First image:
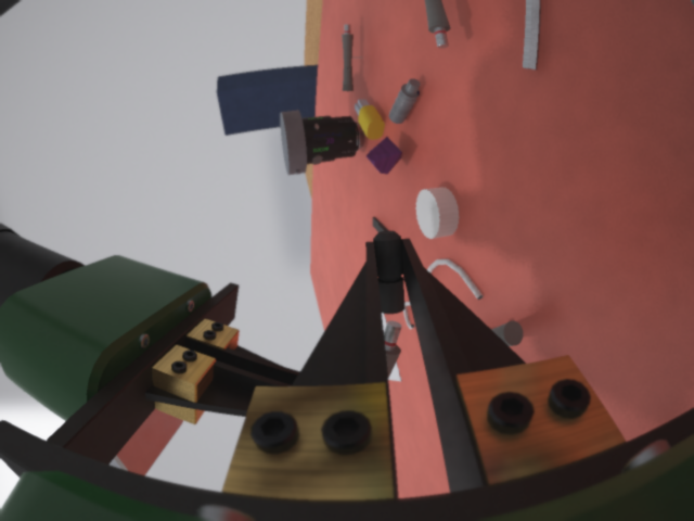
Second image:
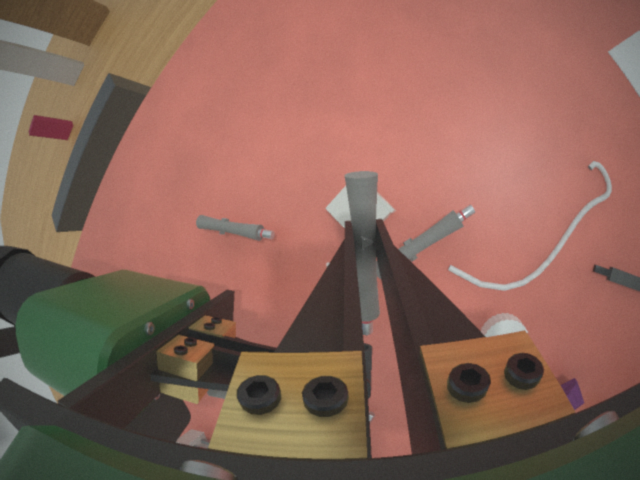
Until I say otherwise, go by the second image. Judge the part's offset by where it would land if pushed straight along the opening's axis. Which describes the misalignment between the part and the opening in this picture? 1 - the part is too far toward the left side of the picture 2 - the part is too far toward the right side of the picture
2
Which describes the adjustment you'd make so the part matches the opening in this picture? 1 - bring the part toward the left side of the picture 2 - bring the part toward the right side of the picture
1
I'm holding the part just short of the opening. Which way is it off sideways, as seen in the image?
Right.
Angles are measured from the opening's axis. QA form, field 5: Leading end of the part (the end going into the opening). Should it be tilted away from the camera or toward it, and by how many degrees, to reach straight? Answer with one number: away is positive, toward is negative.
-19.5°
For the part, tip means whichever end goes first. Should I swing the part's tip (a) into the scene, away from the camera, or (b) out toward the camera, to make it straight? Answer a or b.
b
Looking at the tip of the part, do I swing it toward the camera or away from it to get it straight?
Toward
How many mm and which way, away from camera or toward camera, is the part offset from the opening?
0.9 mm away from the camera.
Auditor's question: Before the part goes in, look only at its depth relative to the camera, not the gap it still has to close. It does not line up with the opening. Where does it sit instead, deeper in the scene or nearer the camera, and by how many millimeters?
Deeper in the scene, 0.9 mm
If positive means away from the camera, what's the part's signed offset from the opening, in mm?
+0.9 mm
